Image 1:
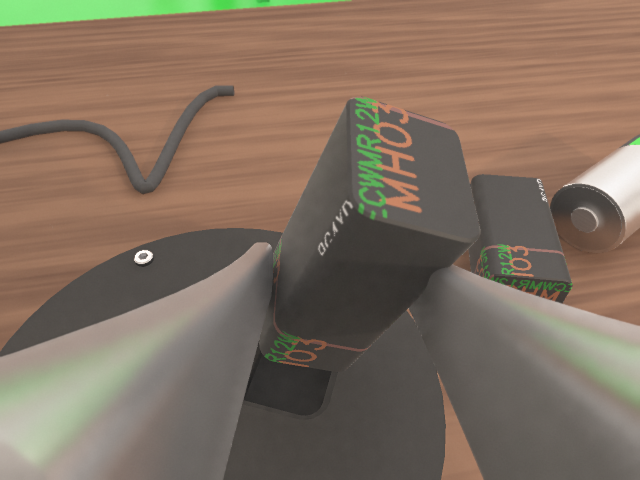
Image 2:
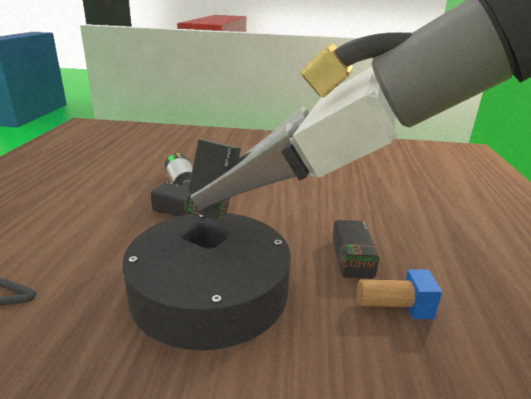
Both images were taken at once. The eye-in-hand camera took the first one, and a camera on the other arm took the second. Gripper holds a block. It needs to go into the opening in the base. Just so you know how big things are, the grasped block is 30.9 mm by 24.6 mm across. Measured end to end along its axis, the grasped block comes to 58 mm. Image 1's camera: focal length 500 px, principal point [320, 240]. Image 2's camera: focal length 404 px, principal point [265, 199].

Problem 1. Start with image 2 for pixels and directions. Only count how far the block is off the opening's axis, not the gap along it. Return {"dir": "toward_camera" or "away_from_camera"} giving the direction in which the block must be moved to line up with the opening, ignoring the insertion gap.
{"dir": "toward_camera"}
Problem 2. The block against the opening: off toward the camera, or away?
away
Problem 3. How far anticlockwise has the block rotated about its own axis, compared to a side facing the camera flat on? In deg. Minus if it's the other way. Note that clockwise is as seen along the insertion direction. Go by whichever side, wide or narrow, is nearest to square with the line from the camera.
-19.6
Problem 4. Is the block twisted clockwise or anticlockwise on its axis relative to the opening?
anticlockwise
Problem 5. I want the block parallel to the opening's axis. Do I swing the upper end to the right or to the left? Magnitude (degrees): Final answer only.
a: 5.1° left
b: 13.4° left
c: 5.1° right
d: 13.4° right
b
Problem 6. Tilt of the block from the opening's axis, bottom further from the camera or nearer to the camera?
nearer
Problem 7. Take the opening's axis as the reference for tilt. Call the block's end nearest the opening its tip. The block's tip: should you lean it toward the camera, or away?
away
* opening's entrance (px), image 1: [289, 352]
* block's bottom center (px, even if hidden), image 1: [307, 313]
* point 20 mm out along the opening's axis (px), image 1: [285, 312]
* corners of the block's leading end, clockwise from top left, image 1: [269, 258], [347, 275], [349, 373], [259, 358]
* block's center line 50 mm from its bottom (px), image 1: [391, 191]
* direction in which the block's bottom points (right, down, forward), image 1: [-0.34, 0.57, 0.75]
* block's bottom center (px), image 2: [205, 212]
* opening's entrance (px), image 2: [205, 235]
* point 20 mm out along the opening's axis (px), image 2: [204, 214]
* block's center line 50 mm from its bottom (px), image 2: [218, 153]
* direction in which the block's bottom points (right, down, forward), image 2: [-0.22, 0.96, 0.16]
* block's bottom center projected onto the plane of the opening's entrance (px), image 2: [206, 231]
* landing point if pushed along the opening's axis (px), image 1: [308, 348]
